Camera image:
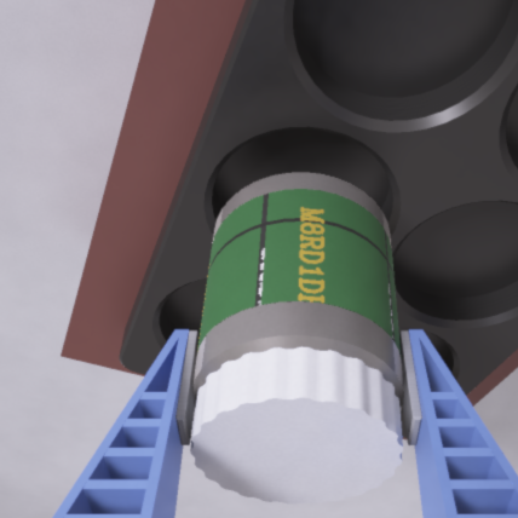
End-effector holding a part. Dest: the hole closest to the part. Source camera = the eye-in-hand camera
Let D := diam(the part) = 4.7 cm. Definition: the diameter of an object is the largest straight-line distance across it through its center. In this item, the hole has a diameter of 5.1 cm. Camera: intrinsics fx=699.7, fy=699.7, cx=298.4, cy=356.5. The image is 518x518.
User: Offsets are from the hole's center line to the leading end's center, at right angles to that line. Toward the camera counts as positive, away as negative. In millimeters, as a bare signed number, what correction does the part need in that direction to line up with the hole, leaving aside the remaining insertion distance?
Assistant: -0.7

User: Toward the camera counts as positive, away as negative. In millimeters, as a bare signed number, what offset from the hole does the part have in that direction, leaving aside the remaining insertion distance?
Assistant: 0.7

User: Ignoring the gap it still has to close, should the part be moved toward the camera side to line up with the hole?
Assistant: No
